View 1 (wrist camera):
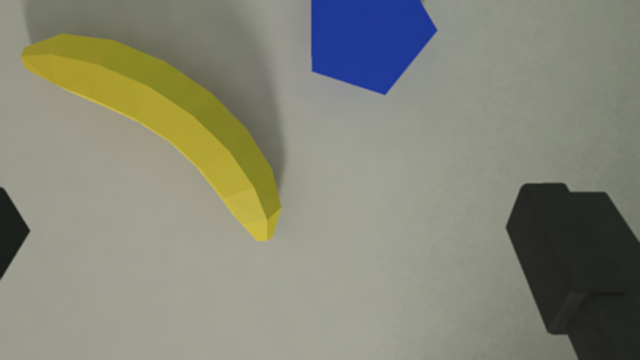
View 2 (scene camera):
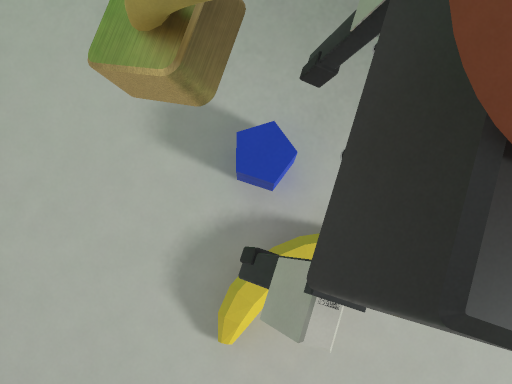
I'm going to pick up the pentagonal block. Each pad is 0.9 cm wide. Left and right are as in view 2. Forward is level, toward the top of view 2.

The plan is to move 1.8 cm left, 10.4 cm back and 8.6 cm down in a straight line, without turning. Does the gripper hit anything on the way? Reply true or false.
false
